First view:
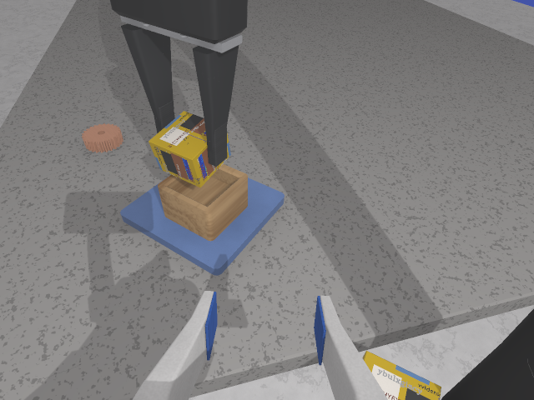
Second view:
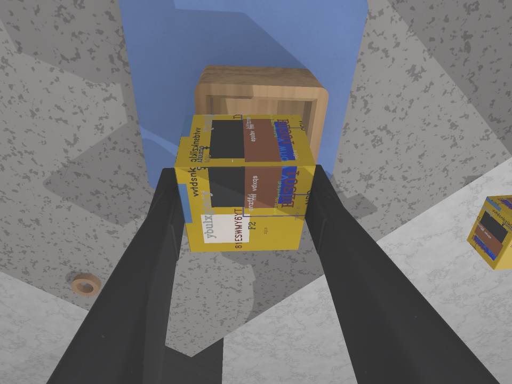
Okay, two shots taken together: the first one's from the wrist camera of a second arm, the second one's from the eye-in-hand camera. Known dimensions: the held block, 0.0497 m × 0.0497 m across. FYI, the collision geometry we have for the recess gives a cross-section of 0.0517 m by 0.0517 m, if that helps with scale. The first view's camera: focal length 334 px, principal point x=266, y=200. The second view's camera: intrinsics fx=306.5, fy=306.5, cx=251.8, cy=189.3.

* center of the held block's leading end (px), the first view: x=196, y=162
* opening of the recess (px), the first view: x=203, y=180
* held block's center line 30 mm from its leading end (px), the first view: x=189, y=139
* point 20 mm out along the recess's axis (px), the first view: x=201, y=164
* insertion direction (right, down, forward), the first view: [-0.04, 0.73, 0.68]
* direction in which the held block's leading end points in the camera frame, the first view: [0.04, 0.62, 0.78]
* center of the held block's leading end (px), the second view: x=243, y=159
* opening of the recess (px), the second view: x=259, y=147
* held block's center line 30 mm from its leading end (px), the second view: x=244, y=203
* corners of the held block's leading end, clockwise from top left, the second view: x=185, y=114, x=299, y=114, x=287, y=195, x=197, y=196
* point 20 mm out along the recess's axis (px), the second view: x=261, y=165
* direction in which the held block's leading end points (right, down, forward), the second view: [-0.05, -0.68, 0.73]
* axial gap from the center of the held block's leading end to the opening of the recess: 17.7 mm
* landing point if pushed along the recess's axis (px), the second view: x=242, y=144
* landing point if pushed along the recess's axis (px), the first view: x=198, y=176
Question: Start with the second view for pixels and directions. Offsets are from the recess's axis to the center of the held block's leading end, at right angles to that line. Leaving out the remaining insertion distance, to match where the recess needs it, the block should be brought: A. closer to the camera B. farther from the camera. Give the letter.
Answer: B
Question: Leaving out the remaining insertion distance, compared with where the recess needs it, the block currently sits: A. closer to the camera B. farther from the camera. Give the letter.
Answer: A
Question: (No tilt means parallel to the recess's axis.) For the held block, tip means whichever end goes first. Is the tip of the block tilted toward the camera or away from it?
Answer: toward
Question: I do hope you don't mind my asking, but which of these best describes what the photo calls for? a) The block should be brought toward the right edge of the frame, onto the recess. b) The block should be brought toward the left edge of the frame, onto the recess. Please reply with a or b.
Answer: a
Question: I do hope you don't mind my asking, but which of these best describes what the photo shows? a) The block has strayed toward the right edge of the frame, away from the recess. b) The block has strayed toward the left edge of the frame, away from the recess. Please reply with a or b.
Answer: b
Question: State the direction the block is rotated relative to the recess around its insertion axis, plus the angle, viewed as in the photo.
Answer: counterclockwise, 2°
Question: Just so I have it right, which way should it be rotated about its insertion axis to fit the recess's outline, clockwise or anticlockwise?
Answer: Clockwise
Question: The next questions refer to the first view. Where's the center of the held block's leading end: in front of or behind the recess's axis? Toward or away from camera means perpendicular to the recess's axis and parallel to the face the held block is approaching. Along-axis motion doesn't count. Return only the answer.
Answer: behind
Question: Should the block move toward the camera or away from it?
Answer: toward
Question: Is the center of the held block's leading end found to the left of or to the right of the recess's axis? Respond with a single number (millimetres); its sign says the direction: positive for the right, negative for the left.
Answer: -5.1
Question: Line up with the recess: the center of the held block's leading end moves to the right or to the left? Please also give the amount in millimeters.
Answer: right, 5.1 mm
